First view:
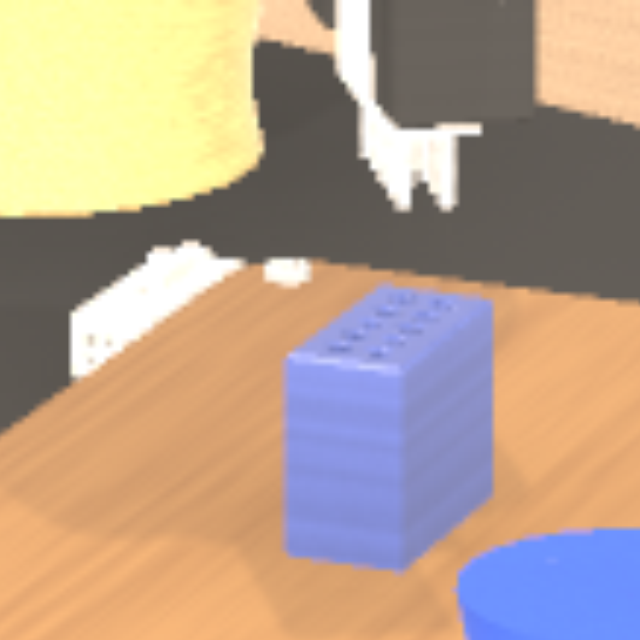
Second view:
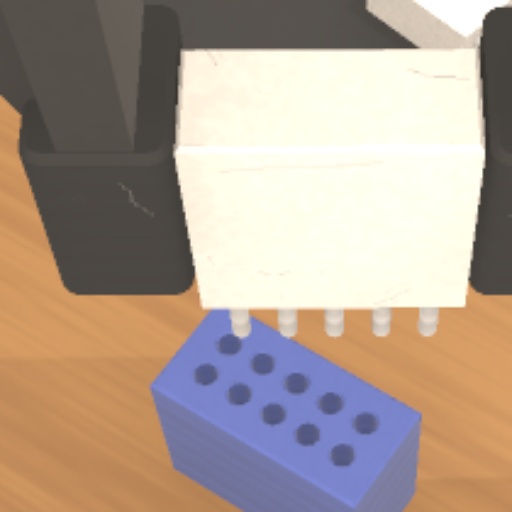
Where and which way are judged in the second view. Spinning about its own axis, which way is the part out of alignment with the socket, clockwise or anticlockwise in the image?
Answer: It's out anticlockwise.

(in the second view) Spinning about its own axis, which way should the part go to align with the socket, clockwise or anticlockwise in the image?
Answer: It should go clockwise.

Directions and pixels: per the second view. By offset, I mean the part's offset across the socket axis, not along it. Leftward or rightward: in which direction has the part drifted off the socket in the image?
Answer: Rightward

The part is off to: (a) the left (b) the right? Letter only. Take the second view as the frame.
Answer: b

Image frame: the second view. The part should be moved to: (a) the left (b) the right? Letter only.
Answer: a
